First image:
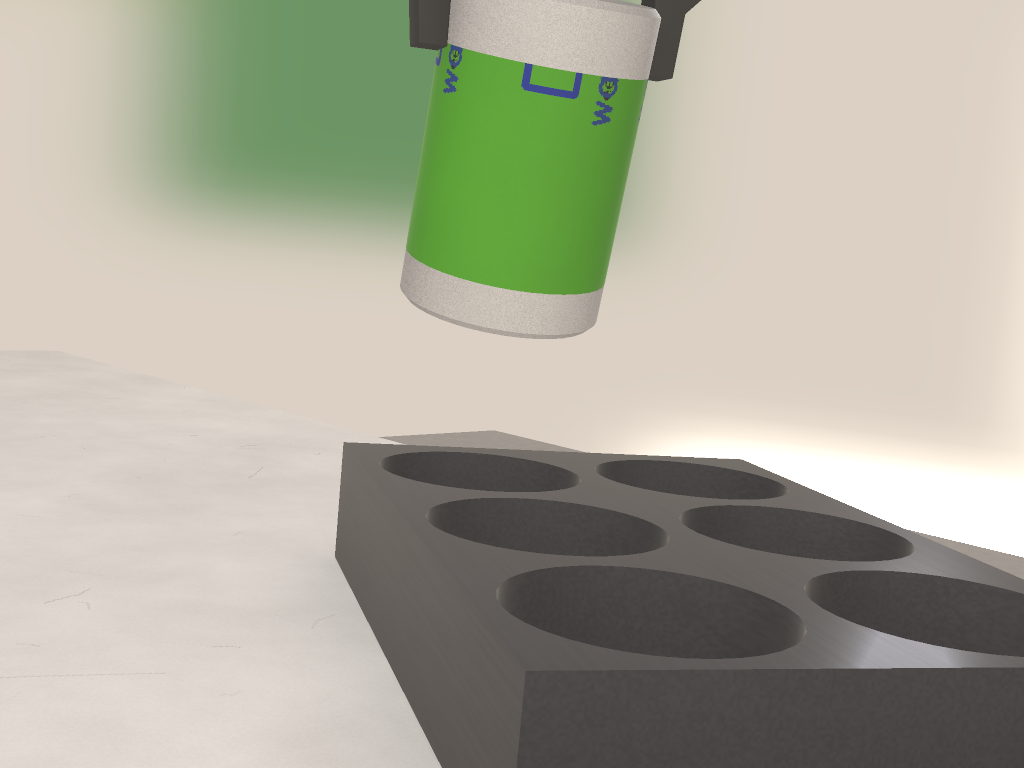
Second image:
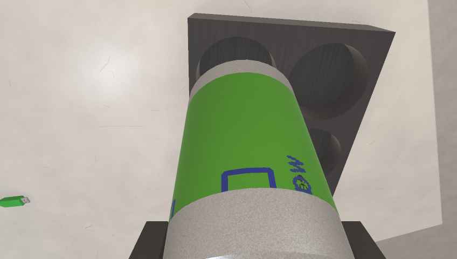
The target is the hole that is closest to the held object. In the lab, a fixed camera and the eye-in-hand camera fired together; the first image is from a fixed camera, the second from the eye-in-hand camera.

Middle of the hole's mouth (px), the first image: [480, 470]
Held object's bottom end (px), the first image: [497, 307]
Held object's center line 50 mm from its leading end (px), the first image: [528, 141]
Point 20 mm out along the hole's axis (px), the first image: [486, 404]
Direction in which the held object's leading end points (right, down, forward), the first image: [-0.18, 0.93, 0.32]
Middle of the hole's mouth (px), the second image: [236, 79]
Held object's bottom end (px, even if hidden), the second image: [241, 105]
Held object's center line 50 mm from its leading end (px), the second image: [247, 178]
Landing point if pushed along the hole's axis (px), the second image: [238, 78]
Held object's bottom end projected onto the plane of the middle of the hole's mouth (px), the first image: [483, 469]

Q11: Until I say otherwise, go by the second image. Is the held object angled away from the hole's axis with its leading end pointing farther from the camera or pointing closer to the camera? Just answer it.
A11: Closer

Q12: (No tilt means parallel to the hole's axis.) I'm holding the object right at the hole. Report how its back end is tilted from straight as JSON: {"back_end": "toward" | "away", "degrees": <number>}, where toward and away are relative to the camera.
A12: {"back_end": "away", "degrees": 14}

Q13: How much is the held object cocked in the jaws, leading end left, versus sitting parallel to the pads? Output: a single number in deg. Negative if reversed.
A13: +1

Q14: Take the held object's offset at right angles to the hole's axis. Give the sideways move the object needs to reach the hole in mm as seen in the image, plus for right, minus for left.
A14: -1.3 mm

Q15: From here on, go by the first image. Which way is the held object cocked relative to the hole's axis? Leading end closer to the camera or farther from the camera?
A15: Farther

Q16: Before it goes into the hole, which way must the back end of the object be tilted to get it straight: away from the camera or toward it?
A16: The back end must be tilted 13° away from the camera.

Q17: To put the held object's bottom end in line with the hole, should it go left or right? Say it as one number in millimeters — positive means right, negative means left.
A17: -0.8
